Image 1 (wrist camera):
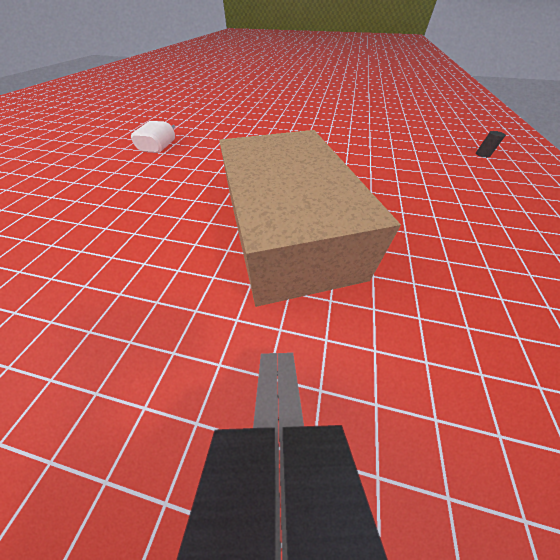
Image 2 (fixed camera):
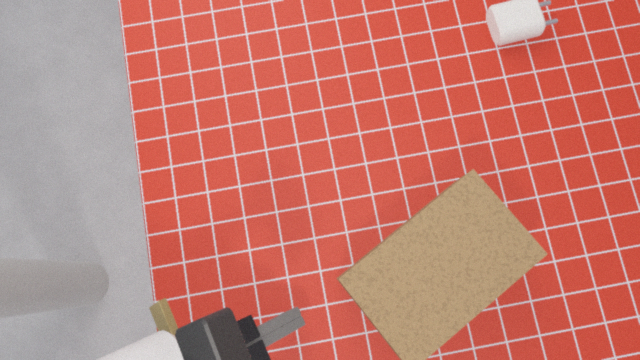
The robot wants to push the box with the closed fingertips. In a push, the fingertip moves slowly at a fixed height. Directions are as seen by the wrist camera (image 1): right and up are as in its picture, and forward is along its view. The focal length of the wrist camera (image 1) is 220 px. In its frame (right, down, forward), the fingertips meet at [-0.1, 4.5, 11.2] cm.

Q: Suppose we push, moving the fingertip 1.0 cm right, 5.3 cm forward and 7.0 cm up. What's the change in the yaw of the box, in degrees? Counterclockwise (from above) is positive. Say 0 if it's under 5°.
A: 0
